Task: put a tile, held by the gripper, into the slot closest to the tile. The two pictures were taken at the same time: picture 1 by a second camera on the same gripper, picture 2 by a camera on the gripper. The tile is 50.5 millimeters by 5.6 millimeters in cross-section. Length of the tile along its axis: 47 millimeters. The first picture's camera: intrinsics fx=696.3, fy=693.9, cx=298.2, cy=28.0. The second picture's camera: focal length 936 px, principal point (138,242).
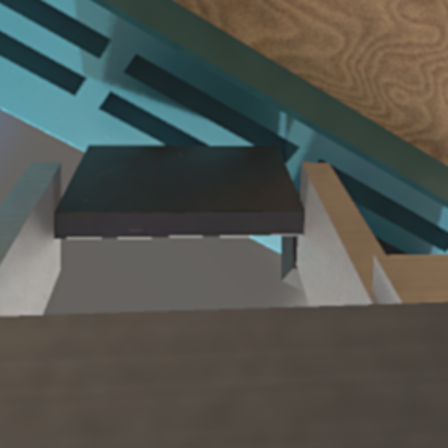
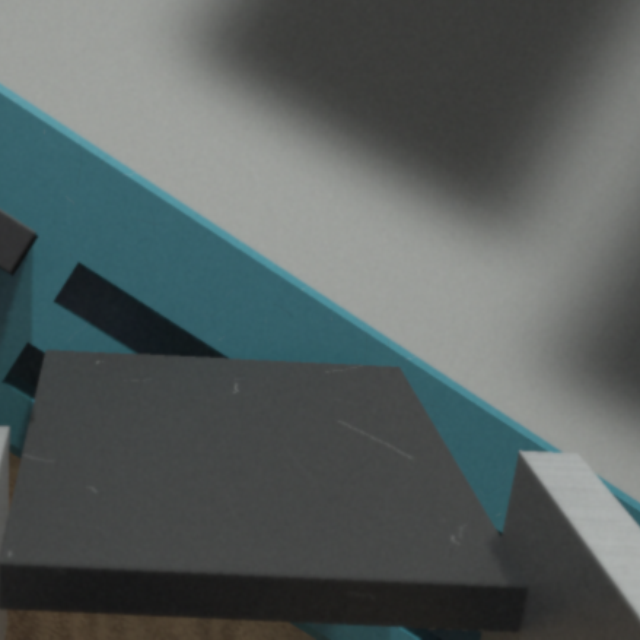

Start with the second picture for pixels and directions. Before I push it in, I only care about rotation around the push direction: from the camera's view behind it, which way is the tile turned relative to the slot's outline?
Counterclockwise
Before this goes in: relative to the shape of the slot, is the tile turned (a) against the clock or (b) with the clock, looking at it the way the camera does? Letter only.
a
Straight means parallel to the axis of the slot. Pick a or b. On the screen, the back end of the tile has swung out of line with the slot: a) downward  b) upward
a
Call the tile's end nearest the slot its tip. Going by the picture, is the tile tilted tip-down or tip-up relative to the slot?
tip-up
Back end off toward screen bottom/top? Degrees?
Toward screen bottom, 19.2°
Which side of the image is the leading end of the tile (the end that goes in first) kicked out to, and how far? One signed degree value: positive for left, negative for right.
-7.0°
